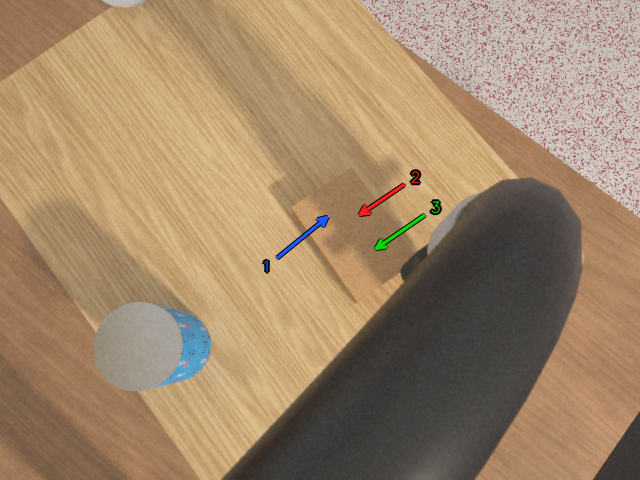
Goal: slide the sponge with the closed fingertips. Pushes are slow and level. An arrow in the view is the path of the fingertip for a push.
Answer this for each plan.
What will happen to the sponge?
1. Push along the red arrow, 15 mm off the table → It slides, and turns counterclockwise by about 15° (seen from above).
